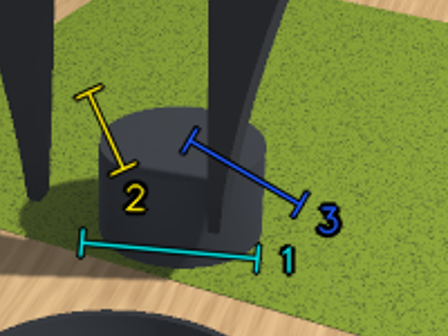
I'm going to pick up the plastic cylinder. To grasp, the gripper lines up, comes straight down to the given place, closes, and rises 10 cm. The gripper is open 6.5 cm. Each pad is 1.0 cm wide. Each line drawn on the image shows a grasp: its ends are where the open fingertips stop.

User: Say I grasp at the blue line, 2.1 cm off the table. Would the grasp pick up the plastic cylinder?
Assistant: No
